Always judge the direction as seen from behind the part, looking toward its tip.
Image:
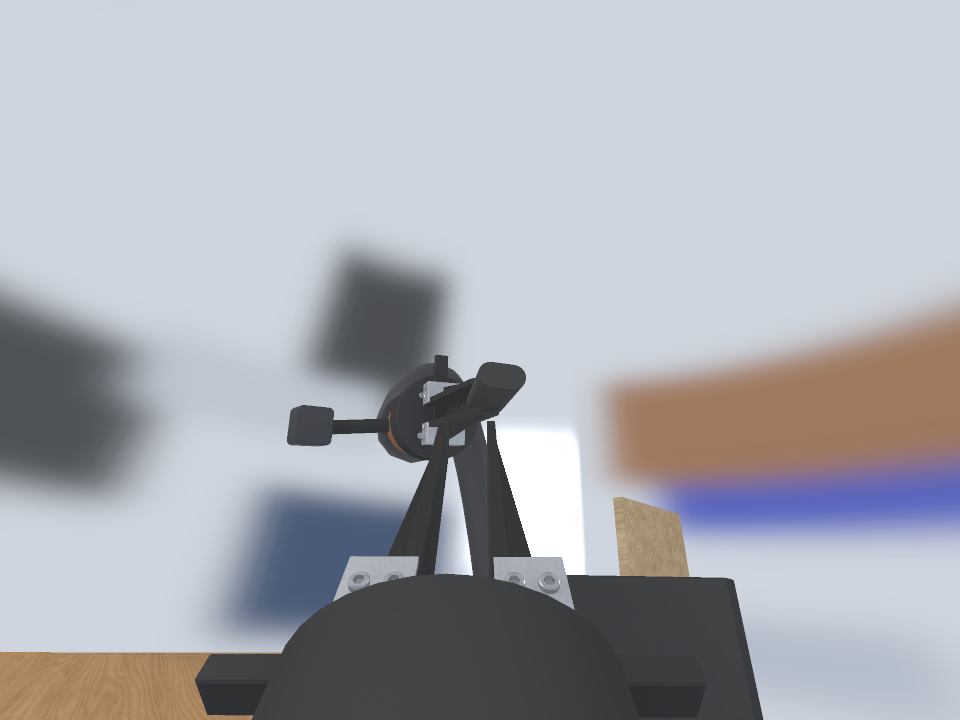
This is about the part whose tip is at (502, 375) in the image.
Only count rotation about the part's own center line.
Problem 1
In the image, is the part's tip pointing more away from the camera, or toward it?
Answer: Toward
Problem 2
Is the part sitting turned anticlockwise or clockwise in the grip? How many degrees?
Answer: Anticlockwise, 6.0°
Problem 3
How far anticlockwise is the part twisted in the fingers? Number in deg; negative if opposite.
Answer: 6.0
